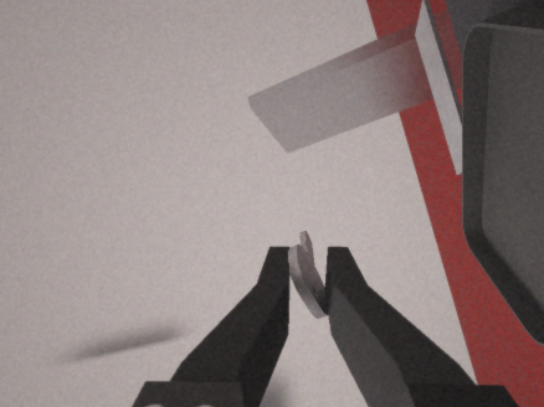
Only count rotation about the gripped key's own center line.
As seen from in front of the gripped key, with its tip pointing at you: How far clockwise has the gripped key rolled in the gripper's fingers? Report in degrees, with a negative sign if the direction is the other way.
29
